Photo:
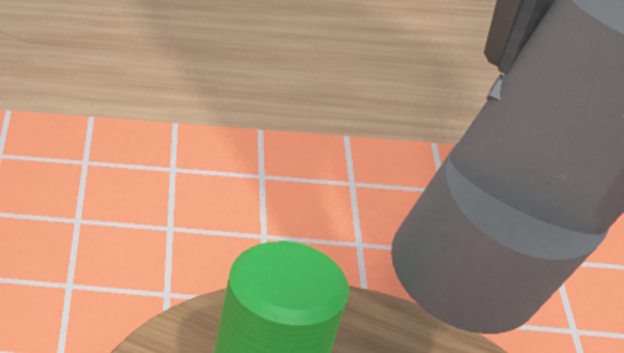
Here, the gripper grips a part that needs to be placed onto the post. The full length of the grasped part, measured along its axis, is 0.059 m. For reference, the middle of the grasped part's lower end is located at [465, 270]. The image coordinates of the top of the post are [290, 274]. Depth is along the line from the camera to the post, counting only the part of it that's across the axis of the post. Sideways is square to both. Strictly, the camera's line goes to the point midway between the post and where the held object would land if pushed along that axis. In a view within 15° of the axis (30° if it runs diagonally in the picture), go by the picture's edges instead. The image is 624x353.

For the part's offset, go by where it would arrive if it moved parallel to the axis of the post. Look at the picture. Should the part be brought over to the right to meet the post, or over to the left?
left
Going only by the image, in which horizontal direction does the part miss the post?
Rightward
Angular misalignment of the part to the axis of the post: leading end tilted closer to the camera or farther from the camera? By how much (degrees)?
5° farther
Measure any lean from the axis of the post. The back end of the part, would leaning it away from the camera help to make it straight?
Yes
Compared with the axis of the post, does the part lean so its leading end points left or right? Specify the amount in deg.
11° left
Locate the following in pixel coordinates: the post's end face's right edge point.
[339, 288]
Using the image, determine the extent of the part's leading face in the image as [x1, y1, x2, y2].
[390, 210, 539, 334]
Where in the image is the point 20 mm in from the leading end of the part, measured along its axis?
[519, 201]
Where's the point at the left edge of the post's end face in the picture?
[243, 260]
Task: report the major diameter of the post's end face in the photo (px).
100
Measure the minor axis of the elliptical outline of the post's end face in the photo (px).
67
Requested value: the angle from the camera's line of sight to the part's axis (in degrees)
46
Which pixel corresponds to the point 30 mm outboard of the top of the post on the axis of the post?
[323, 148]
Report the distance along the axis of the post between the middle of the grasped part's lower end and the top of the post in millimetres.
3.0 mm
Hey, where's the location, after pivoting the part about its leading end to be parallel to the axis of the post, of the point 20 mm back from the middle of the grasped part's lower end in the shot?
[499, 187]
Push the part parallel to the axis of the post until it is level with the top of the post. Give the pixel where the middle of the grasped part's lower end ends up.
[460, 281]
